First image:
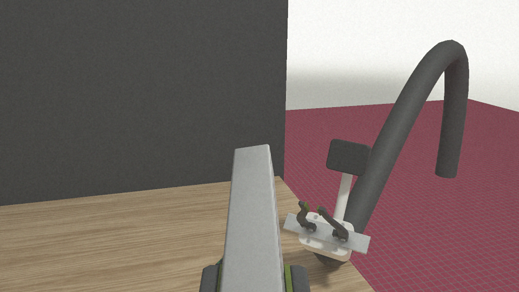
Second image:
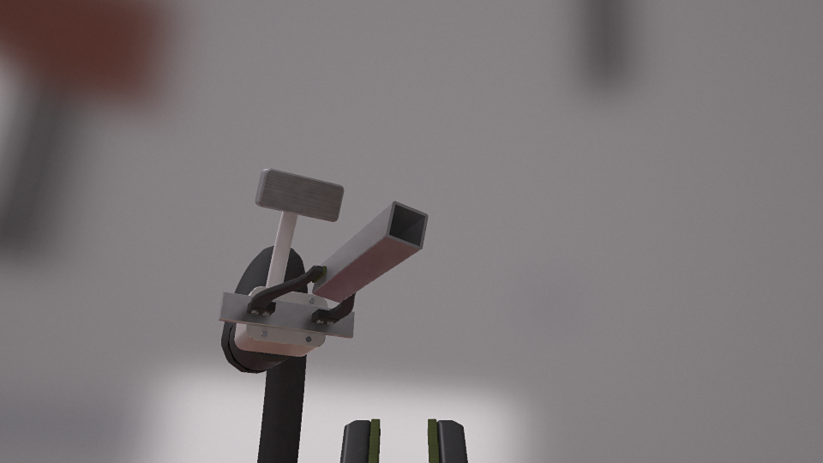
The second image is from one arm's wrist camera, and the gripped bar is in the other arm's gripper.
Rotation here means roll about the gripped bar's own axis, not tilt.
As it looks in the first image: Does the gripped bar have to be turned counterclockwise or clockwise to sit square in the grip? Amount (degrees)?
9° clockwise
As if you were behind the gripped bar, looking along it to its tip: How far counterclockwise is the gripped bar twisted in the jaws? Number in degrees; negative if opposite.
9
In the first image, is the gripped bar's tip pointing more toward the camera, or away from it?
Away
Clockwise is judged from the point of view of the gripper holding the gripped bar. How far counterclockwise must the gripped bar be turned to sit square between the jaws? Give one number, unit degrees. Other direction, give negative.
-9
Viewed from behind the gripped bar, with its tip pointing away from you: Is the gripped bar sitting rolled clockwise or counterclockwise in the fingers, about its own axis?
Counterclockwise
